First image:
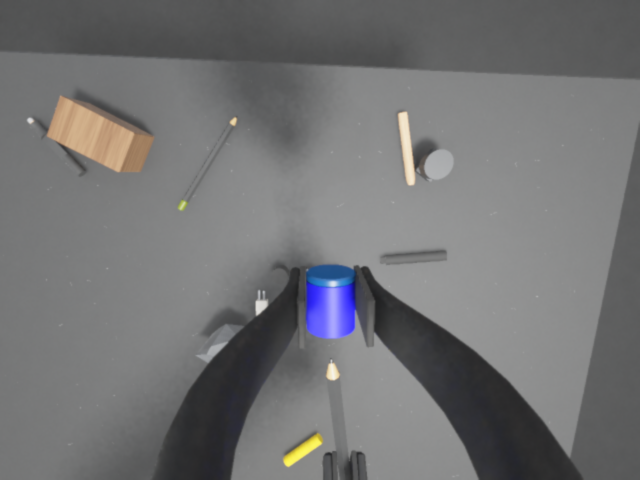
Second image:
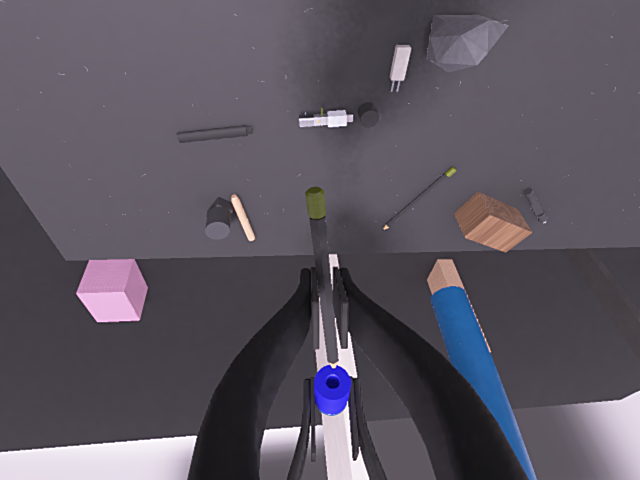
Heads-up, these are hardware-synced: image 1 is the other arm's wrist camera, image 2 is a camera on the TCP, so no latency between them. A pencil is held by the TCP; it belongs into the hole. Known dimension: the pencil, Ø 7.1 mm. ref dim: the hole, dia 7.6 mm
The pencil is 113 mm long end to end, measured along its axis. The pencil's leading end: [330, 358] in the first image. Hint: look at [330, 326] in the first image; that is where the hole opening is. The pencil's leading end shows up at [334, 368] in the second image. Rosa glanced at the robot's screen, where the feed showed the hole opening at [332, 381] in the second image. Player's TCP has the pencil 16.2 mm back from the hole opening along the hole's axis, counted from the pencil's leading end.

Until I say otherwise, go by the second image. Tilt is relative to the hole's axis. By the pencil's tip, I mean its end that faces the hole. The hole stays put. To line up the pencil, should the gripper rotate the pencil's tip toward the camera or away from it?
Rotate the tip 7° away from the camera.
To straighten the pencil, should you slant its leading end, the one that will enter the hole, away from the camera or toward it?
away
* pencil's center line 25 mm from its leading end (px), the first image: [335, 400]
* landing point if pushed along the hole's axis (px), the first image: [330, 325]
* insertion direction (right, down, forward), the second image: [-0.02, 0.70, 0.71]
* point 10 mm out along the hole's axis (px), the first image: [330, 346]
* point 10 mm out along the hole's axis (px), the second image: [333, 374]
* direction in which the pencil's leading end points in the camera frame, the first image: [-0.11, -0.92, -0.38]
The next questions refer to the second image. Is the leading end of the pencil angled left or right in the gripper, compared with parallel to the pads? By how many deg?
6° right
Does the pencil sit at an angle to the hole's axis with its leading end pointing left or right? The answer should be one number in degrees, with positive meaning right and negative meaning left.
7
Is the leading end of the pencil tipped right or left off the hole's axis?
right
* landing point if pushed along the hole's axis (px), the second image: [332, 381]
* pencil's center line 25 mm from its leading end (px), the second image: [330, 340]
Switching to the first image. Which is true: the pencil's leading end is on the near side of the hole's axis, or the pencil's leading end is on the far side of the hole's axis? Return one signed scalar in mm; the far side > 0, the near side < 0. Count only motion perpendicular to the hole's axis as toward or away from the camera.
0.2
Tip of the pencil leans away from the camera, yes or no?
No
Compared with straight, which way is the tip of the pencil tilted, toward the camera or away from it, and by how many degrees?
Toward the camera, 9°
